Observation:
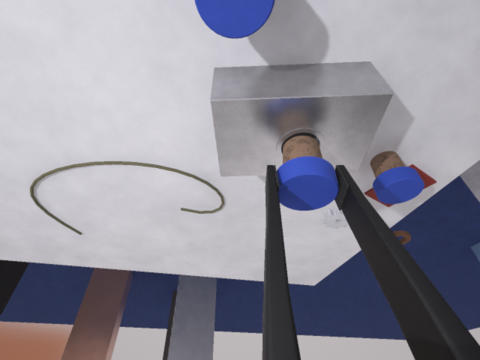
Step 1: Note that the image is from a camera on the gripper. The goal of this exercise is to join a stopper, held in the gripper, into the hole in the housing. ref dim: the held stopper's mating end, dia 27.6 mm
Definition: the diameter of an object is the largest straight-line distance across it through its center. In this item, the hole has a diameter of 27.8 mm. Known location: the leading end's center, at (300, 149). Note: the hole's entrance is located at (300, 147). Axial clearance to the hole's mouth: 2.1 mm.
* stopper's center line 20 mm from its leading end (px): (303, 169)
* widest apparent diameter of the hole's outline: 39 px
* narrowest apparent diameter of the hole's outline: 27 px
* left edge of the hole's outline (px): (281, 152)
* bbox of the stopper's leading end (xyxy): [282, 135, 319, 162]
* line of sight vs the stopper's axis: 43.3°
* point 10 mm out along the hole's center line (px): (302, 157)
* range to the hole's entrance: 19.6 cm
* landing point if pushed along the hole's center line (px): (300, 147)
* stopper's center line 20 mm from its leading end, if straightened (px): (305, 169)

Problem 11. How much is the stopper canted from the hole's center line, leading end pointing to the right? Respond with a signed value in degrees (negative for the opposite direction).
+3.9
